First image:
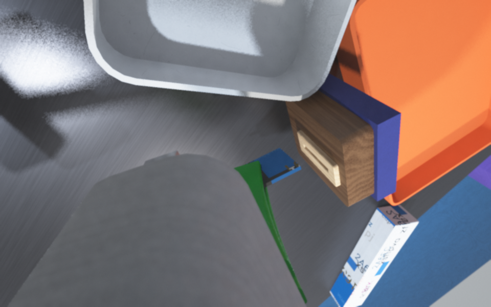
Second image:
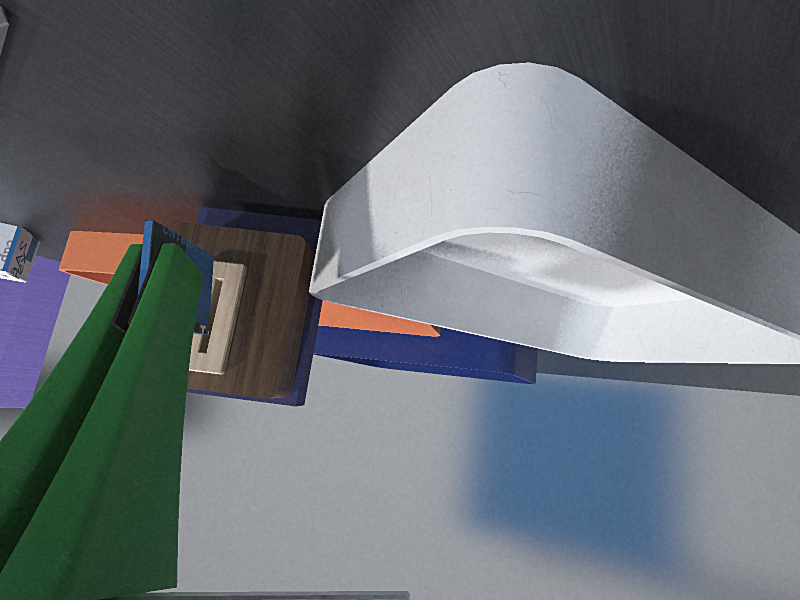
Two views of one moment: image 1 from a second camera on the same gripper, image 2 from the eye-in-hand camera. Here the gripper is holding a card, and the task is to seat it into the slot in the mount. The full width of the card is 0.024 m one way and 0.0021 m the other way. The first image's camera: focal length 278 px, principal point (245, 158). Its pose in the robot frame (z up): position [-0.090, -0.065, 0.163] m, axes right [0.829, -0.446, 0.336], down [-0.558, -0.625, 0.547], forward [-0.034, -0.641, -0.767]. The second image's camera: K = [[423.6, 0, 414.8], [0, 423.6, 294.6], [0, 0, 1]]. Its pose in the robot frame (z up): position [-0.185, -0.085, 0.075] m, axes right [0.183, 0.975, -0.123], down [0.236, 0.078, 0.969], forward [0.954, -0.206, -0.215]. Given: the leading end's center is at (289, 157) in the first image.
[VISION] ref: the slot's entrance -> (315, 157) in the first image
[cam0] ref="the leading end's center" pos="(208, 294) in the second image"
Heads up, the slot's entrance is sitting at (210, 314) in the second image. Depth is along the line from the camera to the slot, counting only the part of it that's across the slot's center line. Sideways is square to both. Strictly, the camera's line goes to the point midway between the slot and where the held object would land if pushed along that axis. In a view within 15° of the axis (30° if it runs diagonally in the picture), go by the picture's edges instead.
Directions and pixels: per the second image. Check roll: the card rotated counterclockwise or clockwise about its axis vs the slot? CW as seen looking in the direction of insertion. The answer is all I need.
counterclockwise
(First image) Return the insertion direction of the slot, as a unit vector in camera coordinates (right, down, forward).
[0.89, -0.44, 0.07]
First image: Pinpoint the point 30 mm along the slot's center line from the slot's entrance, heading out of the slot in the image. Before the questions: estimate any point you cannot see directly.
(266, 182)
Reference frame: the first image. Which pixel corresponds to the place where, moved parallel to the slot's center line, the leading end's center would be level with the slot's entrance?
(309, 147)
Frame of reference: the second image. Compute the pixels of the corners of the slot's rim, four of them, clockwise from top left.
(215, 278), (222, 279), (206, 352), (198, 351)
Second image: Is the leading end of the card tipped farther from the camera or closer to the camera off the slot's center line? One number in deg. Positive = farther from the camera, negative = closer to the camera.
3
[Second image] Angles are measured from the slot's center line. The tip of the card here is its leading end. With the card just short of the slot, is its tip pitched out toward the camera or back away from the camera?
Back away from the camera
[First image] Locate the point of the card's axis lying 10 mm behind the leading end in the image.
(273, 165)
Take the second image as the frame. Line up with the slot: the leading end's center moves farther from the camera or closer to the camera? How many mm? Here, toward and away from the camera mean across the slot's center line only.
3.0 mm farther
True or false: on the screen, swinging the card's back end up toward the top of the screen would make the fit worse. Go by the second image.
False
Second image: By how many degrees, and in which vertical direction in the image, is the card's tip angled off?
2° up
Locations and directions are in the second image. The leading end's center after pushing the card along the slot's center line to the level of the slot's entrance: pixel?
(226, 303)
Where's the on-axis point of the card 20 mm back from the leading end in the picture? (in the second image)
(172, 281)
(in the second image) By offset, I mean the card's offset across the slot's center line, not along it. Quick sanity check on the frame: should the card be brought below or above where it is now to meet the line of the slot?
Below
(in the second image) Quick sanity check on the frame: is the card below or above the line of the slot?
Above
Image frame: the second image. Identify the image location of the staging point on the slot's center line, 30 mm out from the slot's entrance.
(154, 294)
